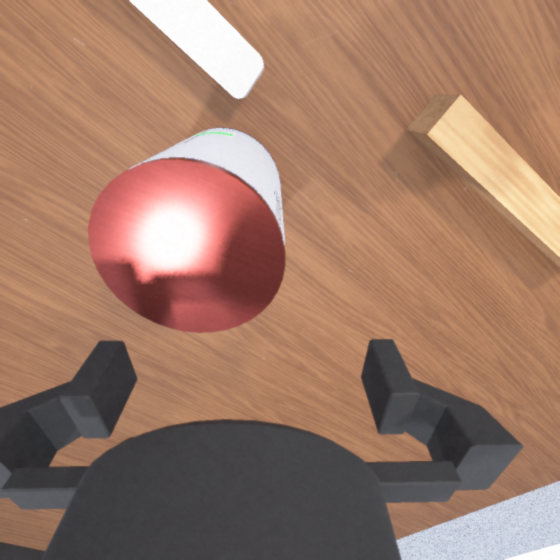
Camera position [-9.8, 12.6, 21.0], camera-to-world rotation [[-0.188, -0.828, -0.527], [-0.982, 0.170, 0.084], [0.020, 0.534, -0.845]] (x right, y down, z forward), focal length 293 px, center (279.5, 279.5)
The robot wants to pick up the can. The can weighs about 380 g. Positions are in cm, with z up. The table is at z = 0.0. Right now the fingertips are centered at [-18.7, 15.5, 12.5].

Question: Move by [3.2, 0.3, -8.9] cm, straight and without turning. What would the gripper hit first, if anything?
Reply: The can

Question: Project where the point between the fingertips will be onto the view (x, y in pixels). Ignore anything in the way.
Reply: [241, 213]

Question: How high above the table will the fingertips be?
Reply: 3.6 cm

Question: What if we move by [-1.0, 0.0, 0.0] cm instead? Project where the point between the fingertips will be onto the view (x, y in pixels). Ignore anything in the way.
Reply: [255, 376]

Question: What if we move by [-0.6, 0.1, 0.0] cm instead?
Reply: [250, 369]

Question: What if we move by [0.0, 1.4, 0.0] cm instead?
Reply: [216, 364]

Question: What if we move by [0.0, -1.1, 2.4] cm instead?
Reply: [275, 408]

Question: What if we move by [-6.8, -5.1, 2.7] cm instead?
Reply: [393, 493]

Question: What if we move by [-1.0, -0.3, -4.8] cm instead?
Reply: [264, 306]

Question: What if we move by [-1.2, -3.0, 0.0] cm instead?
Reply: [325, 368]

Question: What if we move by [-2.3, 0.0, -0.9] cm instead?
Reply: [262, 377]
